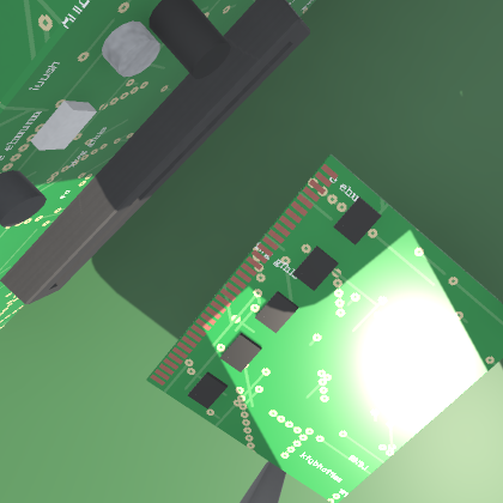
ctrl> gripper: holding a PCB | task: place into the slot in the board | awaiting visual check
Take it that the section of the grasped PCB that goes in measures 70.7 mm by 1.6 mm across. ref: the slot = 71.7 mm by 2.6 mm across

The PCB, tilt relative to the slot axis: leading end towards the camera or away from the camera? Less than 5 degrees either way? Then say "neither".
neither
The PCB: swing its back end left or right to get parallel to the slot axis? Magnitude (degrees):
10 degrees left
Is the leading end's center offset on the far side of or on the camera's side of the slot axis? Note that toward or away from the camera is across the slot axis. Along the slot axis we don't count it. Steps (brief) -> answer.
Leading end at (229, 277), slot at (160, 177)
Gap along the axis ≈ 23.1 mm
Pushed straight in, it lands at (154, 197)
Its miss has a component of 12.0 px away from the camera
Scale that way ≈ 1.2 px/mm
Offset = 12.0 / 1.2 = 10.0 mm
Final answer: Far side
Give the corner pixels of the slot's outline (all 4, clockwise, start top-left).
(287, 43), (291, 45), (58, 284), (50, 288)
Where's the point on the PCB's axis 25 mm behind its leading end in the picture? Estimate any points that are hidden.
(316, 342)
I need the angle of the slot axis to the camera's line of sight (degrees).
76
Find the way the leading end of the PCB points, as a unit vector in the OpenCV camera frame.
[-0.76, -0.61, -0.21]
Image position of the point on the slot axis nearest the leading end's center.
(242, 265)
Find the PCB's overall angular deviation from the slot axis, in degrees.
10
